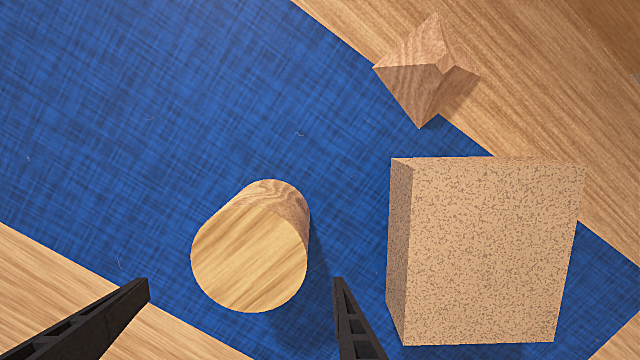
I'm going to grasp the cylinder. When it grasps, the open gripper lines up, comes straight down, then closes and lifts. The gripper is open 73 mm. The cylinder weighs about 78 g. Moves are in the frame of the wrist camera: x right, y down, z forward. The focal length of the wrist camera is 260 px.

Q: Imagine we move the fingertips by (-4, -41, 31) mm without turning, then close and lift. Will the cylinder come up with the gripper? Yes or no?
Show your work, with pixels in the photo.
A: Open fingertips: (180, 184) and (322, 185)
Their height above the table: 36 mm
Way in: clear.
The fingers overlap it by 23 mm from their tips.
They only catch its edge, so the first finger pushes it aside.
Answer: No

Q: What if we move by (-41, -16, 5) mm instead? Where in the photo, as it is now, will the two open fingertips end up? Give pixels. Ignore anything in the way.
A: (58, 245) and (234, 245)

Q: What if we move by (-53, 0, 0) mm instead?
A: (16, 288) and (201, 287)

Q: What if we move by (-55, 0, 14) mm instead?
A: (47, 275) and (210, 275)

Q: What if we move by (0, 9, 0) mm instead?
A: (149, 311) and (332, 310)
